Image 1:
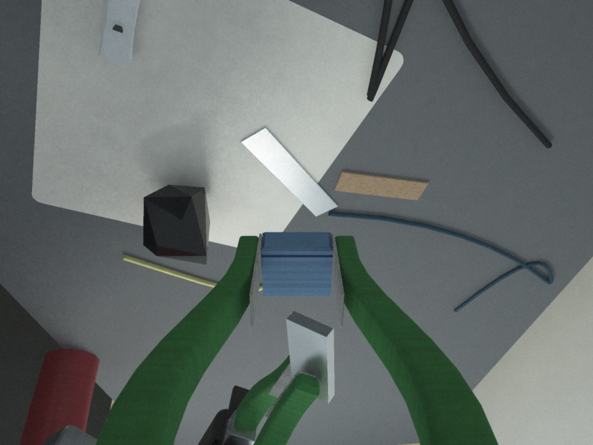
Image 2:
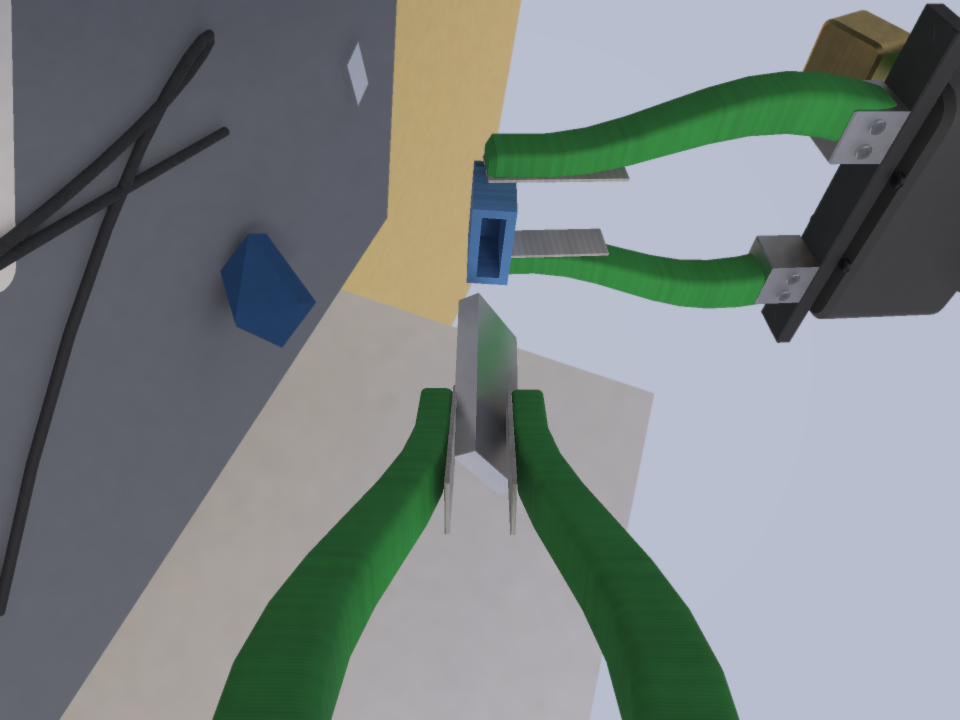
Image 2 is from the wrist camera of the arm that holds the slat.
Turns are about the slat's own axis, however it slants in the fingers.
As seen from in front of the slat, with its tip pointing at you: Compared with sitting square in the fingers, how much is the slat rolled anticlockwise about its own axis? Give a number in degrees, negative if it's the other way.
-30

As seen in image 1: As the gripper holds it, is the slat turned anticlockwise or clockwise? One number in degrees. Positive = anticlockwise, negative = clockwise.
-30
